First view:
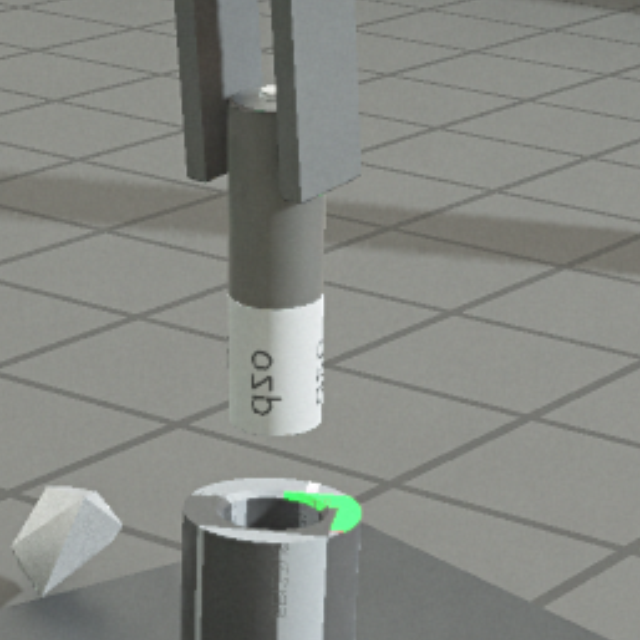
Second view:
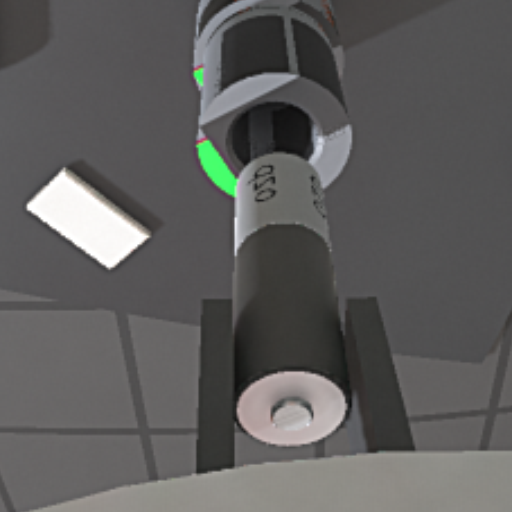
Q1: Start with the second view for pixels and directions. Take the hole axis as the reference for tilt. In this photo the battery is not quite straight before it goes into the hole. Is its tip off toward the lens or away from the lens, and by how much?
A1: Away from the lens, 3.5°
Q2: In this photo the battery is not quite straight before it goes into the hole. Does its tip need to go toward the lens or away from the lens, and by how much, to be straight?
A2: Toward the lens, 3.5°
